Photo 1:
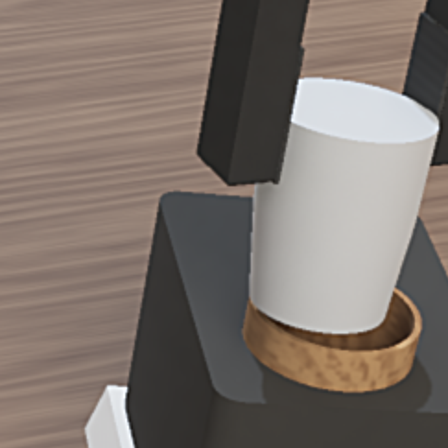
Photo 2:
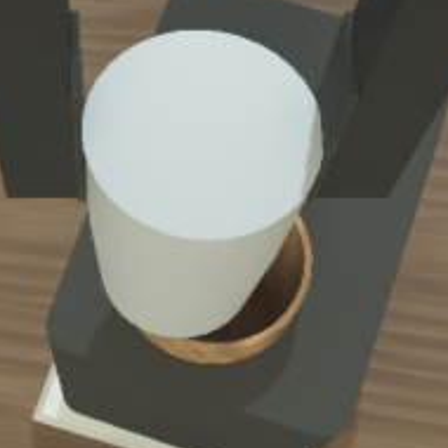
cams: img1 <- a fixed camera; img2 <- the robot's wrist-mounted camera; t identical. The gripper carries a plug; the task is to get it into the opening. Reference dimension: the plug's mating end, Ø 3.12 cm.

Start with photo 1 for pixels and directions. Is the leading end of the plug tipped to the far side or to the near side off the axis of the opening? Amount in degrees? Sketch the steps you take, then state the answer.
If it were straight, the plug would be seen about 61° from end-on
It's seen about 67° from end-on
Its tail end leans 67 - 61 = 6° to the far side, so its leading end points to the near side
Answer: 6° to the near side

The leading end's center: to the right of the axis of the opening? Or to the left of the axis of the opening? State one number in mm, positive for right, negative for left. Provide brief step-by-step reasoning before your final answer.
Leading end at [317, 303], opening at [336, 307]
Gap along the axis ≈ 3.9 mm
Pushed straight in, it lands at [313, 320]
Its miss has a component of 19.2 px left
Scale that way ≈ 5.08 px/mm
Offset = 19.2 / 5.08 = 3.8 mm
Answer: -3.8

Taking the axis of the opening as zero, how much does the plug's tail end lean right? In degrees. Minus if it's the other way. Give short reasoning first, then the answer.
Leading end at [317, 303]
30 mm back along its center line: [343, 159]
If it were straight, that would be at [347, 166]
The difference has a component of 5.5 px left
At about 5.31 px/mm, that's 5.5 / 5.31 = 1.0 mm
Its tail end leans asin(1.0 / 30) = 2° that way, so its leading end points right
Answer: -2

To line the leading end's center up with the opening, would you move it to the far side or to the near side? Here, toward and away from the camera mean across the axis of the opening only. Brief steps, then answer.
Photo 1: leading end at [317, 303], opening at [336, 307]
Photo 2: leading end at [177, 267], opening at [215, 257]
Let g be the gap along the axis, d the offset away from photo 1's camera, and s the offset to the right in photo 1
s ≈ -3.8 mm
In photo 1 it looks 0.0 mm out along the axis: 0.87 g + 0.49 d = 0.0
In photo 2 it looks -3.2 mm out along the axis: 0.38 g + 0.85 d - 0.35 s = -3.2
Solving: g = 4.0 mm, d = -7.1 mm
Answer: far side
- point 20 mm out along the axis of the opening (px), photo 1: [355, 219]
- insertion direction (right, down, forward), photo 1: [-0.19, 0.81, 0.55]
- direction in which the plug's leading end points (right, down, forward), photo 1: [-0.17, 0.87, 0.46]
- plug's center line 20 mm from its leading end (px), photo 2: [188, 207]
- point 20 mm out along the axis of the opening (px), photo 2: [227, 210]
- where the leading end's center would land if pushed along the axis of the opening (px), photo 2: [175, 275]

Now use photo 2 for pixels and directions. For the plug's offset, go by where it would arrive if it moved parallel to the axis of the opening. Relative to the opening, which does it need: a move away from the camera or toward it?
away

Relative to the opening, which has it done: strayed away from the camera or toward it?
toward
